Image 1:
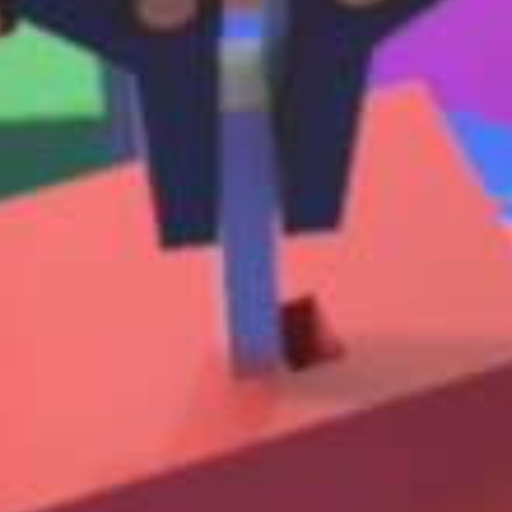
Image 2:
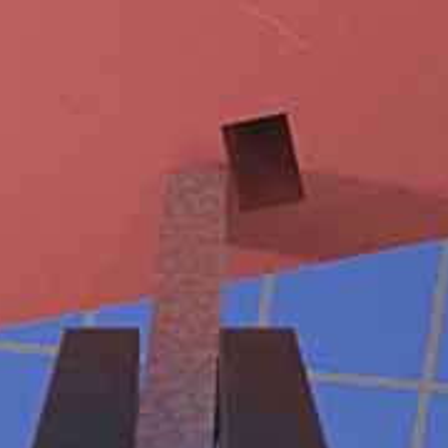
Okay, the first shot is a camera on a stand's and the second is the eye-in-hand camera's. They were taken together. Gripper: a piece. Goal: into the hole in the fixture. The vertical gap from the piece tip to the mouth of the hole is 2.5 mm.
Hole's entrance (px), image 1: [302, 333]
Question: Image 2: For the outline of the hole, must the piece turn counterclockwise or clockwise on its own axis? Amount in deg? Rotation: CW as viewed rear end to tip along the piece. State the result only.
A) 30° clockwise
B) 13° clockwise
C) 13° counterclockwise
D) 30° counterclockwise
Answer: C
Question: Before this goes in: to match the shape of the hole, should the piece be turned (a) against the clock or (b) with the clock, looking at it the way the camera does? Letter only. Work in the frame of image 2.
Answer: a
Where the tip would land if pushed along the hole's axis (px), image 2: [197, 194]
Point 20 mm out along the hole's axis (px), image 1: [308, 178]
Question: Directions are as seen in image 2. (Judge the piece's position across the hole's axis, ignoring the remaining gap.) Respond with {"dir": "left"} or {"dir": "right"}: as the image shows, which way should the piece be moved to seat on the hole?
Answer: {"dir": "right"}
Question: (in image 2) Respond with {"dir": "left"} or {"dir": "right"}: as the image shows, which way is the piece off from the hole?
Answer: {"dir": "left"}
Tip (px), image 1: [249, 345]
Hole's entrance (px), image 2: [263, 163]
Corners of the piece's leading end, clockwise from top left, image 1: [216, 317], [268, 309], [281, 372], [230, 380]
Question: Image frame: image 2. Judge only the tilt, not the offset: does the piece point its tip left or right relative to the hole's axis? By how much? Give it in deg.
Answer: Right, 3°
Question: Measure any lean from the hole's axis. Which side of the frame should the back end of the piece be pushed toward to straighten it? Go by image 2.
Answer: Right
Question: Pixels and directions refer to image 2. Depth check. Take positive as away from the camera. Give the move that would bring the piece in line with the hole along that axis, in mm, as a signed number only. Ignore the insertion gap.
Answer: -2
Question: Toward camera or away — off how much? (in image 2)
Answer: 2 mm away from the camera.
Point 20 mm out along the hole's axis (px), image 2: [277, 302]
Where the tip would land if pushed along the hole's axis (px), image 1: [248, 363]
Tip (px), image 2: [197, 209]
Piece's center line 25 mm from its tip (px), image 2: [181, 408]
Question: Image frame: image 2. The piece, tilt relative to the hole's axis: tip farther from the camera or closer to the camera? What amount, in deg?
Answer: Closer, 1°
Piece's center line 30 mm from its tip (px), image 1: [236, 112]
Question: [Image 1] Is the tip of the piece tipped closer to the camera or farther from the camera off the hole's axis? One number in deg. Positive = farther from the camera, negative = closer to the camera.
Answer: 1
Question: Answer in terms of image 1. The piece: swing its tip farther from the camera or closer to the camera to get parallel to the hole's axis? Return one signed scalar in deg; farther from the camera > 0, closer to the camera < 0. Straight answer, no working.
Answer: -1
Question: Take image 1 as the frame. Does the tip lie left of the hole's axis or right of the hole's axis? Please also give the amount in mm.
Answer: Left, 5 mm
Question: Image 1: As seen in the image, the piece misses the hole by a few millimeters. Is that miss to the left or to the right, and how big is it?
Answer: To the left, 5 mm
